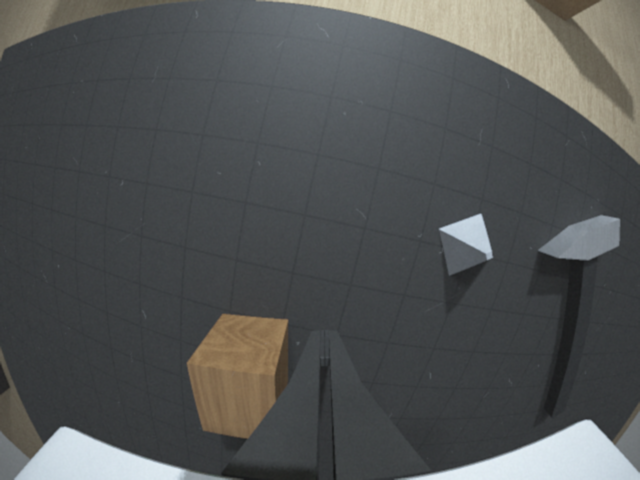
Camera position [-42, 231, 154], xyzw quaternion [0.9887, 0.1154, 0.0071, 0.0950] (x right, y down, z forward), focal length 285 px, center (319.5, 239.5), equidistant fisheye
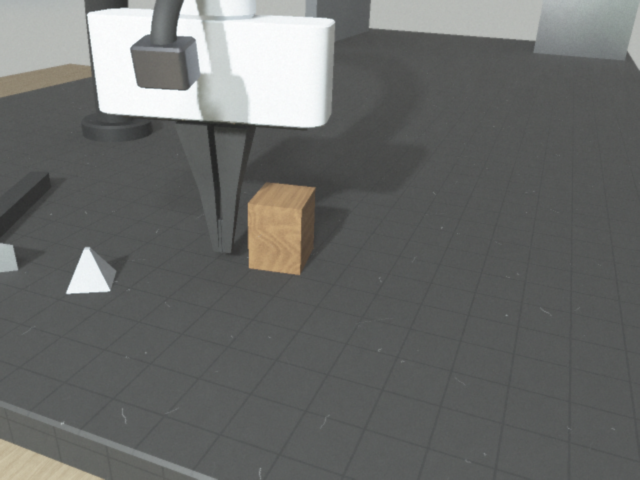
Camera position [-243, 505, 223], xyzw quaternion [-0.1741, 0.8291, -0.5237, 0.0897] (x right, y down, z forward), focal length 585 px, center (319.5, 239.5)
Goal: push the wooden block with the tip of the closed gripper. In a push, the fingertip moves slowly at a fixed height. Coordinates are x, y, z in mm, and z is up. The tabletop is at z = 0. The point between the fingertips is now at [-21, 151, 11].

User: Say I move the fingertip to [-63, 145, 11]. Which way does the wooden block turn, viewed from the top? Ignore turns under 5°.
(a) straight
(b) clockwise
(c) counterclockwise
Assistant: c

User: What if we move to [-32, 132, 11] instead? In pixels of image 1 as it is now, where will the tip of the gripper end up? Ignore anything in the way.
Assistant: [299, 356]

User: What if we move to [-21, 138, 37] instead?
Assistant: [318, 380]
